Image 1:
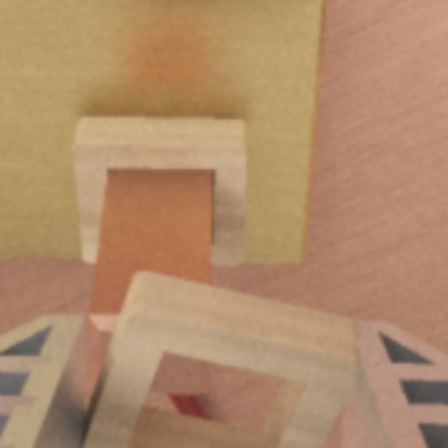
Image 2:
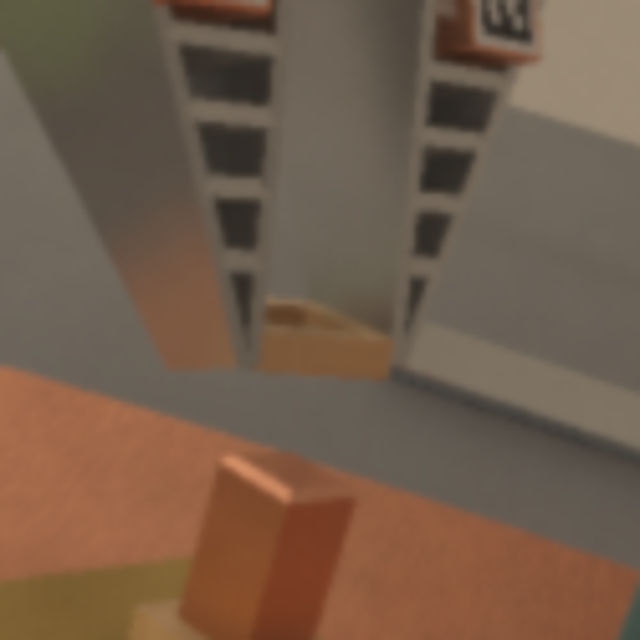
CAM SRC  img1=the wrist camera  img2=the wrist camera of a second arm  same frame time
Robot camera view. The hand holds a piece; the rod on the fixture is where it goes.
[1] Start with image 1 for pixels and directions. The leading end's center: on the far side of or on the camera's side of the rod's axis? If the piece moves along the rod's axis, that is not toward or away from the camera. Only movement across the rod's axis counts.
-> camera's side
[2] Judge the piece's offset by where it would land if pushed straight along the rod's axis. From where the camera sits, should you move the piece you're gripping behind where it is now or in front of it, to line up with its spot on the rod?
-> Behind
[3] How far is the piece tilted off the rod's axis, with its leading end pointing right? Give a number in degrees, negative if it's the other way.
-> 0
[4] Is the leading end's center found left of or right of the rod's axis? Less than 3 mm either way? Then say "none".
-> right
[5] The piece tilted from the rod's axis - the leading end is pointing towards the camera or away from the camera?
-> away
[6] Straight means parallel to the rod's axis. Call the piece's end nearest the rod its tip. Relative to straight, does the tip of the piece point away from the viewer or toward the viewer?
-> away
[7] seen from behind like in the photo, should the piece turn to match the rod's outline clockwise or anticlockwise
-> anticlockwise
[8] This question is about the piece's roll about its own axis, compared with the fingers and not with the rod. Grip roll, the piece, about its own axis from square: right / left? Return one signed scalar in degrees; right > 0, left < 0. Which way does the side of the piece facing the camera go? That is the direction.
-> 16
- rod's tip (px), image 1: (150, 363)
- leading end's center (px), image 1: (215, 371)
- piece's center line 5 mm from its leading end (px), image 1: (215, 410)
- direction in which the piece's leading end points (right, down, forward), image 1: [0.02, -0.51, 0.86]
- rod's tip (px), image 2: (291, 470)
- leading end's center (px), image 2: (281, 354)
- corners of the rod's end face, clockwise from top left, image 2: (234, 455), (291, 451), (347, 484), (291, 490)
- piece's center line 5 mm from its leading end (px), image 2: (288, 320)
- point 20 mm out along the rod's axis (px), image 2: (329, 332)
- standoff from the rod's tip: 11.3 mm
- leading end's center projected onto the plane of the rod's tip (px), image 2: (262, 427)
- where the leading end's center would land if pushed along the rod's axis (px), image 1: (217, 285)
